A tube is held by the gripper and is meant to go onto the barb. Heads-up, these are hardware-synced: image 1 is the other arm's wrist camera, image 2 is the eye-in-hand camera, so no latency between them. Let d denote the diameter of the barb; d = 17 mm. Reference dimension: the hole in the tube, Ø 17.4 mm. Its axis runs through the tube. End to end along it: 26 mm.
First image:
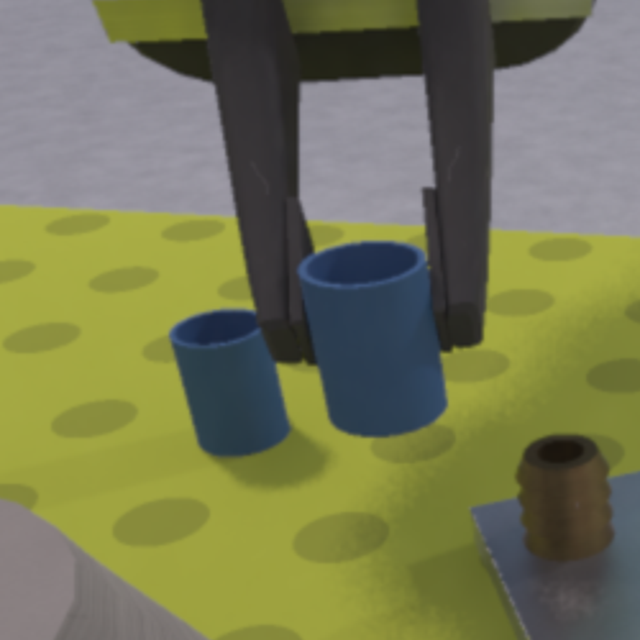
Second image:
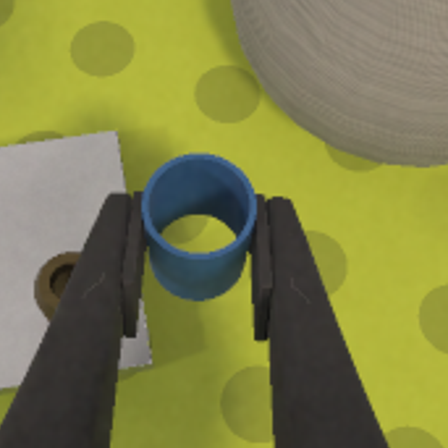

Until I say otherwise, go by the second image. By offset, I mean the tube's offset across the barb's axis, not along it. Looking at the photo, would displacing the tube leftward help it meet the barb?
Yes
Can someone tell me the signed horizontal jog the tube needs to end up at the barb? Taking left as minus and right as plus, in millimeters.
-27.5 mm
